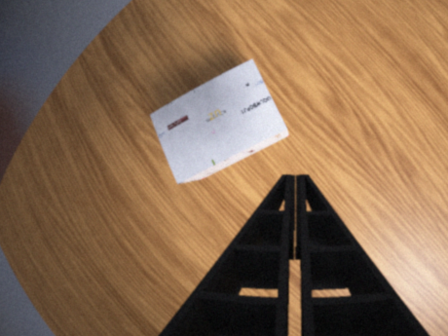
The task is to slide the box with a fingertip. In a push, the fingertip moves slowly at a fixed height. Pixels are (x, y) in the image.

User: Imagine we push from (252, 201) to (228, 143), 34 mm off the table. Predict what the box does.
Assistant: It slides along with almost no turn.
